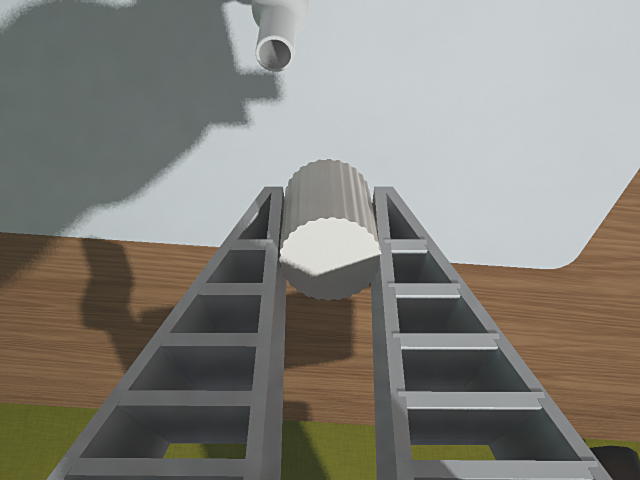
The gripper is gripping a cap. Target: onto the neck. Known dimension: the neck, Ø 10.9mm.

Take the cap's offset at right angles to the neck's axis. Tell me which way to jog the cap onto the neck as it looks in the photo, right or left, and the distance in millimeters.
Left, 14 millimeters
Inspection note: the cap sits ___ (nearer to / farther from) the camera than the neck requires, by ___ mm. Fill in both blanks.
Farther from, 2 mm
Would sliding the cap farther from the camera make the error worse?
Yes
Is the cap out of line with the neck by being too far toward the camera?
No
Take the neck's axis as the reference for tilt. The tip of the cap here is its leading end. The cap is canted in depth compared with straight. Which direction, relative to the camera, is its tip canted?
Away from the camera
